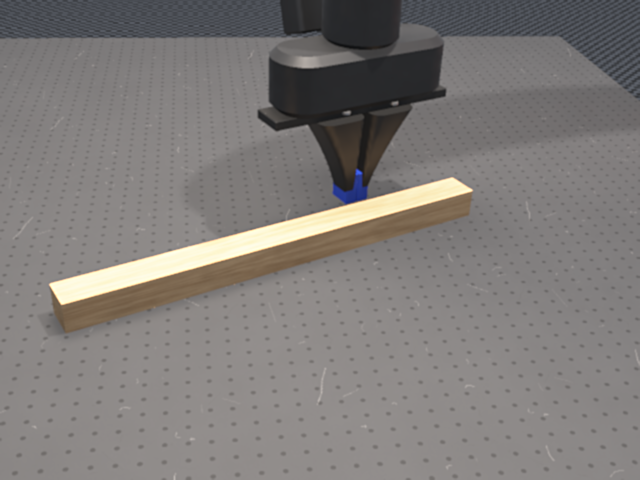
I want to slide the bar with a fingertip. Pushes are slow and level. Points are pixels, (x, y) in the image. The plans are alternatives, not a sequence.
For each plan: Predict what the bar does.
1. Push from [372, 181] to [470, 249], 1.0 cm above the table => It slides, and turns clockwise by about 25° (seen from above).
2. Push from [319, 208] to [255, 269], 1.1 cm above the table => It slides along with almost no turn.
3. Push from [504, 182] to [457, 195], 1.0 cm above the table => It slides along with almost no turn.
